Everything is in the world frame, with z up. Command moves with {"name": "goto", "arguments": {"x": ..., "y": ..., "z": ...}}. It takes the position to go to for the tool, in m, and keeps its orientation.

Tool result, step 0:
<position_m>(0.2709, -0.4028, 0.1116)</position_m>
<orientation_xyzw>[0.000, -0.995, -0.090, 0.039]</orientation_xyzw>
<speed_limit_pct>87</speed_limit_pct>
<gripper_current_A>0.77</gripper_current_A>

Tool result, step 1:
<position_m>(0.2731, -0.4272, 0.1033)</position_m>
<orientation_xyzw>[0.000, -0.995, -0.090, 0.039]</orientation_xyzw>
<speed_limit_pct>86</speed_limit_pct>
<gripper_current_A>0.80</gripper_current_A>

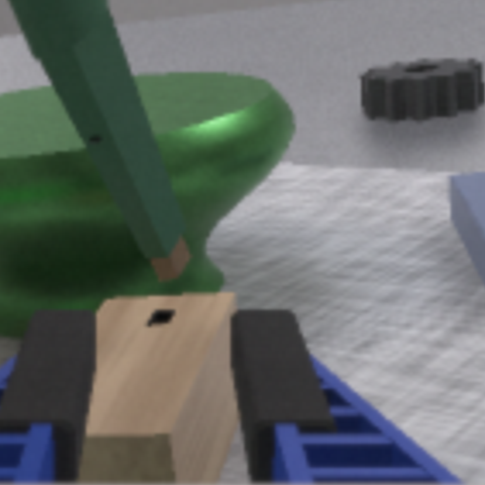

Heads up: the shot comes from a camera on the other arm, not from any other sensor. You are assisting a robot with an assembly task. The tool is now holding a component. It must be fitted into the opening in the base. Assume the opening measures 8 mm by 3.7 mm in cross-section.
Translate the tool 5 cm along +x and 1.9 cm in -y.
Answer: {"name": "goto", "arguments": {"x": 0.3231, "y": -0.4462, "z": 0.1033}}
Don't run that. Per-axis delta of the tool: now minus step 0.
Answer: (0.0022, -0.0244, -0.0083)
